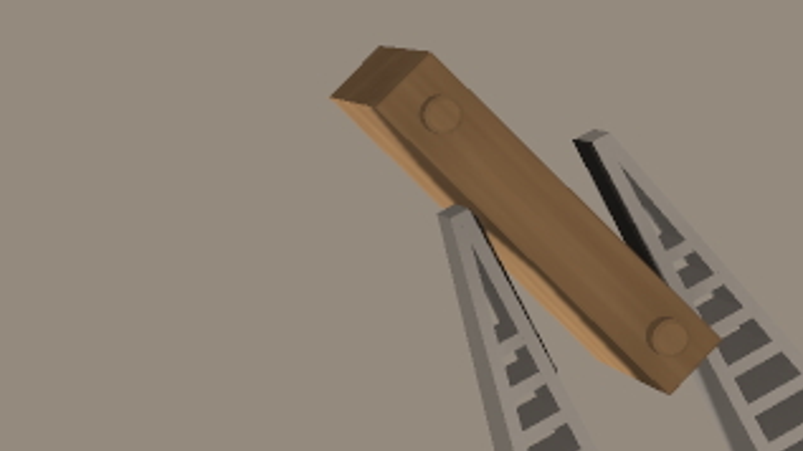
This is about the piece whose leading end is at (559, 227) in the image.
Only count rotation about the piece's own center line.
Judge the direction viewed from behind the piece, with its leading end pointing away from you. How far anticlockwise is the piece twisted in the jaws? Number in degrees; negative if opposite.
-18

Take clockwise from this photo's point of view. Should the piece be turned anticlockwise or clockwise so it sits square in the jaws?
clockwise

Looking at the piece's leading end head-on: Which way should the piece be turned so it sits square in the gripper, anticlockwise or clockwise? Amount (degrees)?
18 deg clockwise

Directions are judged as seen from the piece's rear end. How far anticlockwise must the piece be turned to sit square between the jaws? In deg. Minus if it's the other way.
18
